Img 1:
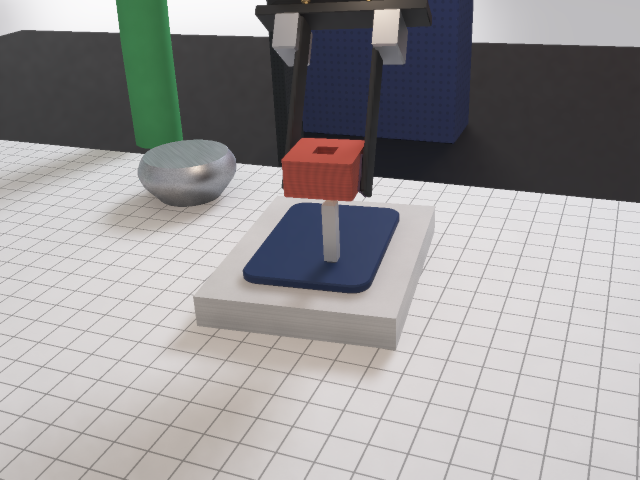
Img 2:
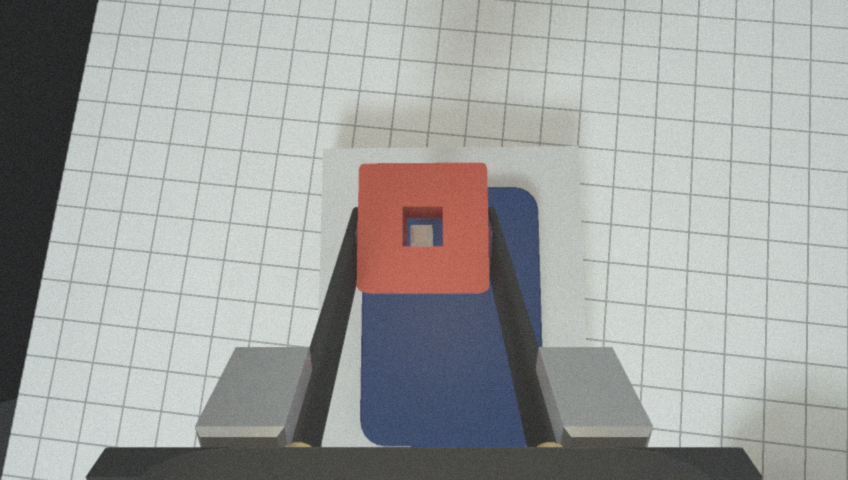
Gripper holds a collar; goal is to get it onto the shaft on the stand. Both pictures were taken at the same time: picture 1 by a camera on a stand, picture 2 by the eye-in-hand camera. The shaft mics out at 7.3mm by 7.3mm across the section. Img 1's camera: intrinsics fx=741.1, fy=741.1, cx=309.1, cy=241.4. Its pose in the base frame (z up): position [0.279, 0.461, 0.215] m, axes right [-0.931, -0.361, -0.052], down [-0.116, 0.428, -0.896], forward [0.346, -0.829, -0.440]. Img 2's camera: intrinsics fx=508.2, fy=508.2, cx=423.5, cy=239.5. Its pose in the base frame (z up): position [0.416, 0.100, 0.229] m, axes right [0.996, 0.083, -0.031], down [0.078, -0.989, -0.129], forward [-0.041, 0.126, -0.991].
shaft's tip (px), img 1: (329, 200)
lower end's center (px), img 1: (326, 186)
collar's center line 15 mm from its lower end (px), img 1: (325, 159)
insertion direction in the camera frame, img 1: [0.05, 0.90, 0.44]
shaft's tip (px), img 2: (420, 235)
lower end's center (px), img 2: (424, 236)
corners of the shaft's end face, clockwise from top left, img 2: (414, 229), (427, 229), (427, 241), (414, 241)
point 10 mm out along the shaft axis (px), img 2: (419, 230)
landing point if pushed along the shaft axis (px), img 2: (425, 239)
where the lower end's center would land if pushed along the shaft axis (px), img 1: (327, 199)
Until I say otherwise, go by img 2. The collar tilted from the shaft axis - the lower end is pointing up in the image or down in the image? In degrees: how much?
0°
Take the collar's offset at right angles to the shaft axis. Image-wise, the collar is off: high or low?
Low
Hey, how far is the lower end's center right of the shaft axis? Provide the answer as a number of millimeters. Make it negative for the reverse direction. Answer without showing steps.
1
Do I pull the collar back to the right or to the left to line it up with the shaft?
left
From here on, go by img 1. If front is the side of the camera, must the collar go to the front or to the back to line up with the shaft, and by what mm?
To the front, 2 mm.
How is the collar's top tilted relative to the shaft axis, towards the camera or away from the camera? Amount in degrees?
0°
